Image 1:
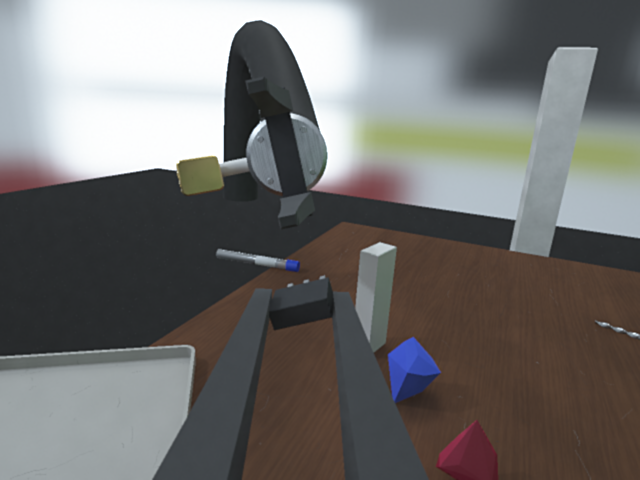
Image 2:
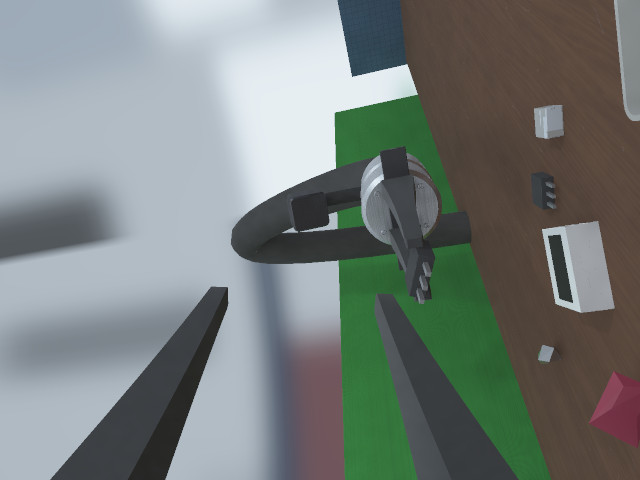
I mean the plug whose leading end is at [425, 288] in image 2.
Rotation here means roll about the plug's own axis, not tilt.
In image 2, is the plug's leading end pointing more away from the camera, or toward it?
toward

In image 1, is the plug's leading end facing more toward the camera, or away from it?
away

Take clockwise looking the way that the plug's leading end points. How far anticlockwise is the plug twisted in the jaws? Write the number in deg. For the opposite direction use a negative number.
+18.7
